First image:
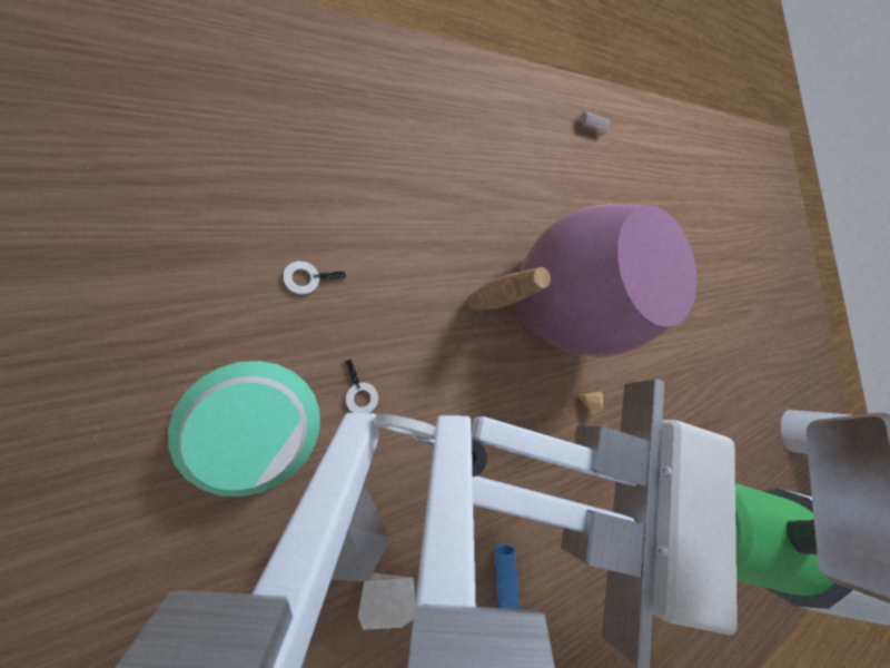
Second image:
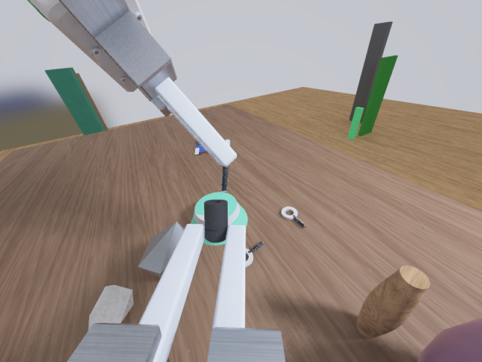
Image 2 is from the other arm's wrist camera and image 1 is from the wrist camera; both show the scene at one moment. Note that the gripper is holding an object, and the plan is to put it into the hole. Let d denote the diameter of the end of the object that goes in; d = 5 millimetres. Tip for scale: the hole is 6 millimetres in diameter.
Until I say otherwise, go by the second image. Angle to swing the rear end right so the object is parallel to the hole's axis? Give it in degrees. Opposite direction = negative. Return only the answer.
-5.9

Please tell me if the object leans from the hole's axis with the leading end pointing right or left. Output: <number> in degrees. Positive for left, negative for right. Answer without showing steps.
+5.9

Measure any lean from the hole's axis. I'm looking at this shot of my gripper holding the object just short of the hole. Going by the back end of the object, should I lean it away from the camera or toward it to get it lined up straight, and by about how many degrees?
Toward the camera, 14.5°

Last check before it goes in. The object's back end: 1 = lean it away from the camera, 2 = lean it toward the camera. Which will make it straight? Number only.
2

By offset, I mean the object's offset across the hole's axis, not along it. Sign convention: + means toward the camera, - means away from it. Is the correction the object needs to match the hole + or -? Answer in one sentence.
The correction is +.

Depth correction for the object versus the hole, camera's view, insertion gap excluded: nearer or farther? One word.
nearer
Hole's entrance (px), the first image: [469, 457]
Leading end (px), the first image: [431, 439]
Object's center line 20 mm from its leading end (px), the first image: [413, 430]
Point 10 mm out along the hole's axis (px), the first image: [469, 458]
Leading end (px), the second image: [223, 191]
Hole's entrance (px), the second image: [215, 201]
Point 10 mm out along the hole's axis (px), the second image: [215, 185]
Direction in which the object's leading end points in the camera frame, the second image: [-0.06, 0.99, -0.16]
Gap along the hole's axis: 3.6 mm
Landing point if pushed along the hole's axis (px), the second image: [223, 196]
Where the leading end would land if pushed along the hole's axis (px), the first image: [432, 439]

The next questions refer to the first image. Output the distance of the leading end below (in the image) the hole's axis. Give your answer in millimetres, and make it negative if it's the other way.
-7.1

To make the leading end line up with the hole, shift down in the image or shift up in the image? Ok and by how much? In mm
7.1 mm down
